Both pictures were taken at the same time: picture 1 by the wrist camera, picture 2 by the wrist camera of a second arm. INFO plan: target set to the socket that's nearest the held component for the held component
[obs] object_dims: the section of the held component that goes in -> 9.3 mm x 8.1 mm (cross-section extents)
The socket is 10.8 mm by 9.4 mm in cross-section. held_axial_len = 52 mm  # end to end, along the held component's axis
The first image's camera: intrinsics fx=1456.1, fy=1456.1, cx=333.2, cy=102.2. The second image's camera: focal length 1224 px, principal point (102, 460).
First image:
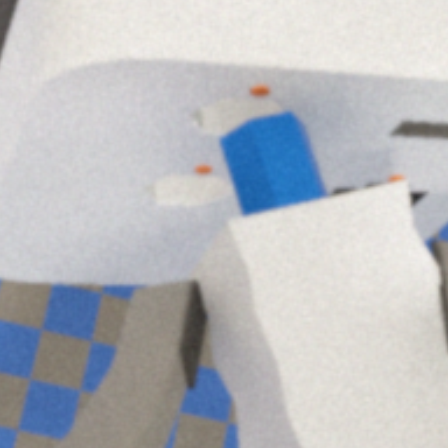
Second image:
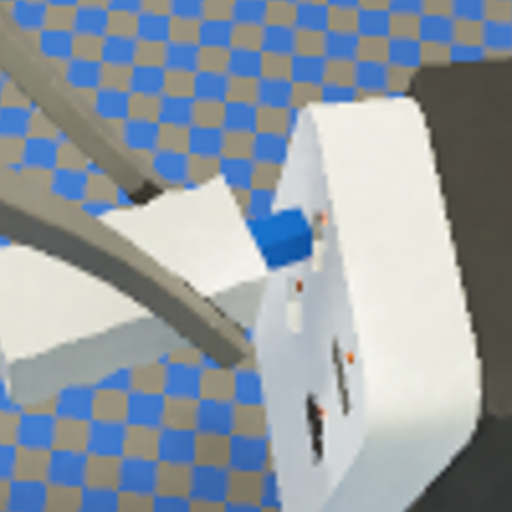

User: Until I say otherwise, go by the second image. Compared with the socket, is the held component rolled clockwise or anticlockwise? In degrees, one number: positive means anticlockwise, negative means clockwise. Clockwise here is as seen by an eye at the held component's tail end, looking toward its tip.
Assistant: 2
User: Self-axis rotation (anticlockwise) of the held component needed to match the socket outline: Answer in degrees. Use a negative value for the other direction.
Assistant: -2
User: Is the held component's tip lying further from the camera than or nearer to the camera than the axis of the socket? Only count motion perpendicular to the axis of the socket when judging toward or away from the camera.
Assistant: Nearer
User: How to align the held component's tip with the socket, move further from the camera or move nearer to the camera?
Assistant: Further
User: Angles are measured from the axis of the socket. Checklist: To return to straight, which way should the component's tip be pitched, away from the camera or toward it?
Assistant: The tip should be pitched 8° toward the camera.
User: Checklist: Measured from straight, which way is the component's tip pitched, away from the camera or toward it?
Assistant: The tip is pitched 8° away from the camera.
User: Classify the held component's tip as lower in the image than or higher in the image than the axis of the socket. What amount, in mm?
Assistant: Higher, 1.9 mm
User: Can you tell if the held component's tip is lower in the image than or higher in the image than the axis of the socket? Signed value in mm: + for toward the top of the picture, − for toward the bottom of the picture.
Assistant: 1.9
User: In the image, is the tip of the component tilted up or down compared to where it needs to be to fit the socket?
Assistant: up
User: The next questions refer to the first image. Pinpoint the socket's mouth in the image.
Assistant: (239, 118)
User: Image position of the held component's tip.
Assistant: (260, 129)
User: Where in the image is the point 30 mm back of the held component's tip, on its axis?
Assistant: (355, 417)
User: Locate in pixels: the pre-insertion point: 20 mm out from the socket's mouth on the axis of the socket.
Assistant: (247, 304)
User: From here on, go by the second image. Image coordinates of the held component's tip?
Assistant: (301, 231)
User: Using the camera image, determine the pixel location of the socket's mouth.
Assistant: (315, 242)
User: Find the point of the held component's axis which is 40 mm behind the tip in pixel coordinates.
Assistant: (63, 312)
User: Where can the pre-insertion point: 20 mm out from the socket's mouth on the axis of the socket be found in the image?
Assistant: (193, 254)
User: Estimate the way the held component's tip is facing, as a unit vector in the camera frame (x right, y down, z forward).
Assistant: [0.93, -0.33, 0.14]
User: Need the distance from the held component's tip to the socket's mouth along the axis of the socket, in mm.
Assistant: 3.3 mm
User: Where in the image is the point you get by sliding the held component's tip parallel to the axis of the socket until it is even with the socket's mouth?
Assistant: (322, 230)
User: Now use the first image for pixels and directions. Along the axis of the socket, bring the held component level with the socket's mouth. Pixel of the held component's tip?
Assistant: (259, 99)
